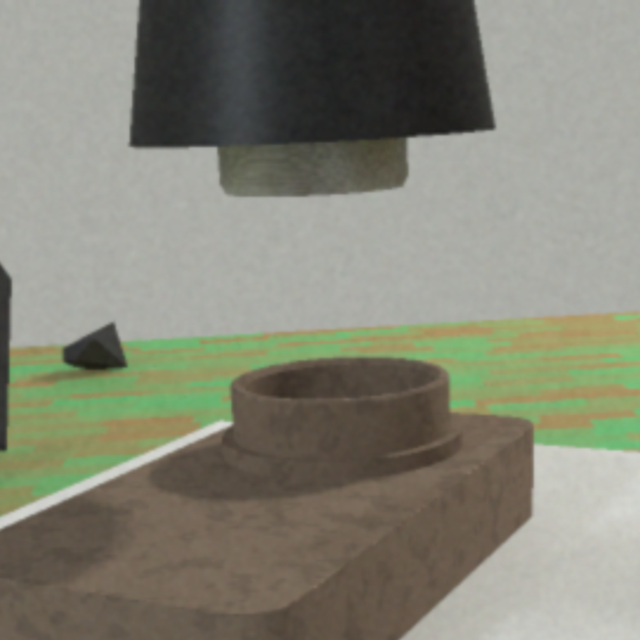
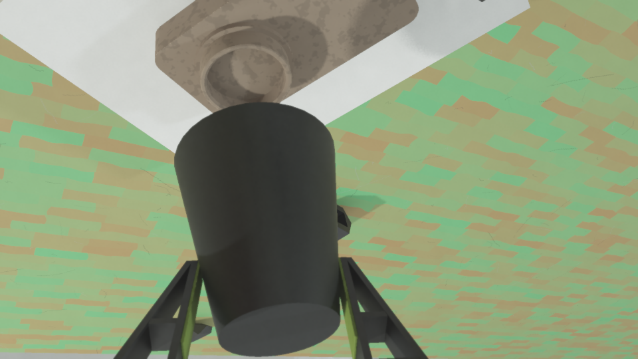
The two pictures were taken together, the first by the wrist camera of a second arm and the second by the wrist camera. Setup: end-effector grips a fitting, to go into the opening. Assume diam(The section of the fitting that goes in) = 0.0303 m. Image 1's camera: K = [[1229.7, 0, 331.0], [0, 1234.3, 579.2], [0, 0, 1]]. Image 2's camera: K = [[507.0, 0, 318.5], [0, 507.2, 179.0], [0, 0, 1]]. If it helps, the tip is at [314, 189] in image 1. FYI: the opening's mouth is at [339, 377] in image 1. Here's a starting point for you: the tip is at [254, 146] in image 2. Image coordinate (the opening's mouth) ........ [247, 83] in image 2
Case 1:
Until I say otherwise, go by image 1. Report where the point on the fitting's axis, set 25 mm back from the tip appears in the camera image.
[306, 19]

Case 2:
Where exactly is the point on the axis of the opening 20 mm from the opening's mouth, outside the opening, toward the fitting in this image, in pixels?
[333, 252]

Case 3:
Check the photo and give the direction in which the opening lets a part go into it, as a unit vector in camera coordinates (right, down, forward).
[0.05, 0.93, 0.35]

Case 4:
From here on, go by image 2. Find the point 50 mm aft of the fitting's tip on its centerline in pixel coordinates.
[270, 262]

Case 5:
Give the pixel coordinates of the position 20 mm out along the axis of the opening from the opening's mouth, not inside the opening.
[251, 117]

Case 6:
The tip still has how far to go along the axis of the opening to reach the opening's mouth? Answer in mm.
29 mm

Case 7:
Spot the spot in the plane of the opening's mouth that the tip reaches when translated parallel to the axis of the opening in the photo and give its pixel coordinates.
[247, 94]

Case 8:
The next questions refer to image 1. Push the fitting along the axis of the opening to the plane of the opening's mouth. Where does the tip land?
[324, 371]

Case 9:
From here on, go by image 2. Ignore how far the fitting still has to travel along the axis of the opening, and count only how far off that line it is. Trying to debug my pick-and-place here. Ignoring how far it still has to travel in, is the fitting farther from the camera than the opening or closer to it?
Farther

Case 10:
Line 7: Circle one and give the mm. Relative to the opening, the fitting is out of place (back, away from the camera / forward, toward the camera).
Back, away from the camera, 6 mm

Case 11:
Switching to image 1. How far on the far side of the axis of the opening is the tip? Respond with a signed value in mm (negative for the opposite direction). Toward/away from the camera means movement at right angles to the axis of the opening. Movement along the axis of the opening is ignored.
5

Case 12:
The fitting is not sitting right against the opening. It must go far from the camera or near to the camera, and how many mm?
Near to the camera, by 5 mm.
